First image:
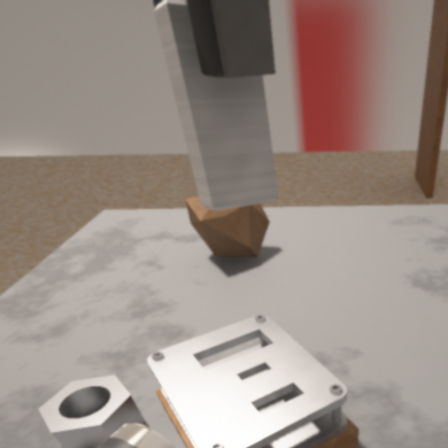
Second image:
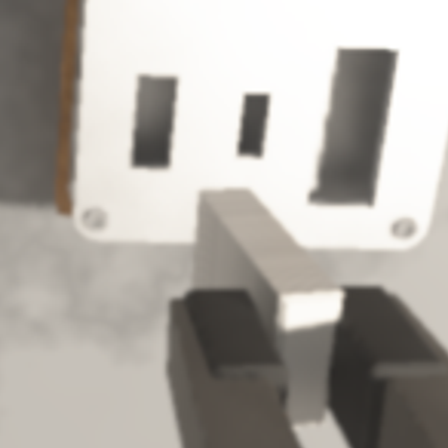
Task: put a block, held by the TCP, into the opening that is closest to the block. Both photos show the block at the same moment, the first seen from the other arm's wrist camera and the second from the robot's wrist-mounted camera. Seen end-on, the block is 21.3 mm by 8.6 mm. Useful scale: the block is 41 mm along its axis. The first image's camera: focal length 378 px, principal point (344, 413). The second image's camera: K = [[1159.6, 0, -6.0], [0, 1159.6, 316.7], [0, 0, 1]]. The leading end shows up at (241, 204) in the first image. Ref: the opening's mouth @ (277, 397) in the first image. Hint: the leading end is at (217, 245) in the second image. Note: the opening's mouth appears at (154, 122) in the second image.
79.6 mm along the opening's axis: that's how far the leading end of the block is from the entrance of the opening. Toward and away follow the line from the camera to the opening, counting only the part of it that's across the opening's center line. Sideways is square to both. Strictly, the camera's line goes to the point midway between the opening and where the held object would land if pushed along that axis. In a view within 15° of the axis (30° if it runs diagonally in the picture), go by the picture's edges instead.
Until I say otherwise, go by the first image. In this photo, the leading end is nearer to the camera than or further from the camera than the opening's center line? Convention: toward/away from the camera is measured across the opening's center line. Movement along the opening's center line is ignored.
further
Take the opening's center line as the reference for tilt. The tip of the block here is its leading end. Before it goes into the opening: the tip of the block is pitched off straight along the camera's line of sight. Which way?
Toward the lens
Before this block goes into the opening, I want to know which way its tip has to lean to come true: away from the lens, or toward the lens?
Away from the lens
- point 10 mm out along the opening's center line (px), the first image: (274, 381)
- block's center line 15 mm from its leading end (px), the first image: (229, 143)
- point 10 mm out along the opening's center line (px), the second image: (159, 134)
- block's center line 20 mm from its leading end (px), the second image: (255, 297)
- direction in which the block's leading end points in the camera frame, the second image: [-0.12, -0.46, 0.88]
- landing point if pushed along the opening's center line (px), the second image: (158, 124)
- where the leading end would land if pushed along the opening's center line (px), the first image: (277, 396)
